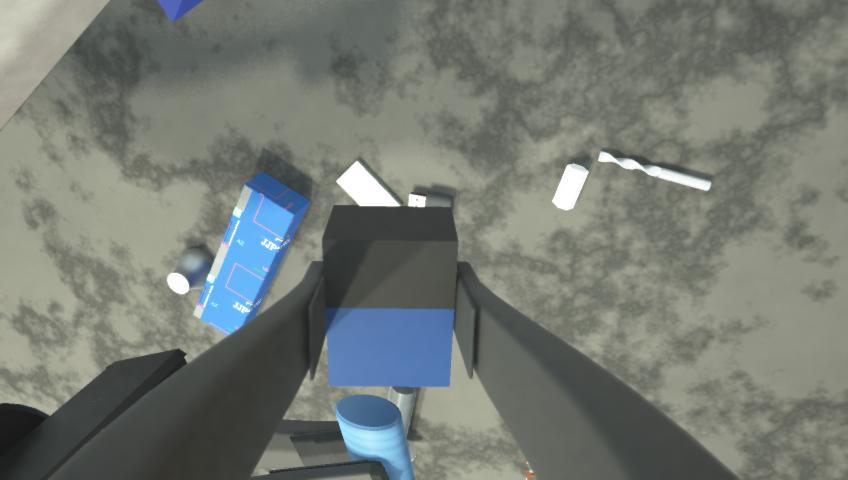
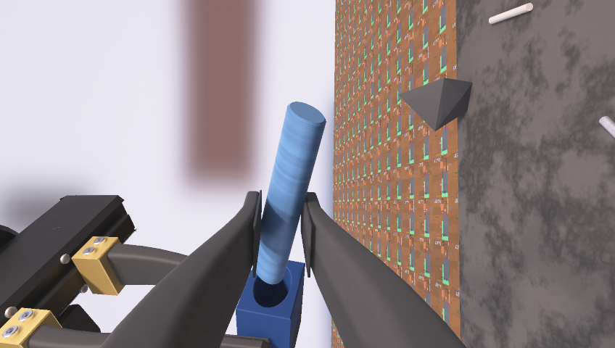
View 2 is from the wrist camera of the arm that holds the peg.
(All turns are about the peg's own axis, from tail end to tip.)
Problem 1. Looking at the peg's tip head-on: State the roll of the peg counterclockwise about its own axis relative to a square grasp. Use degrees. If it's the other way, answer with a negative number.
-11
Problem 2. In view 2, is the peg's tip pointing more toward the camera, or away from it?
away
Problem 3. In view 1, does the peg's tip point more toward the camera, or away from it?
toward
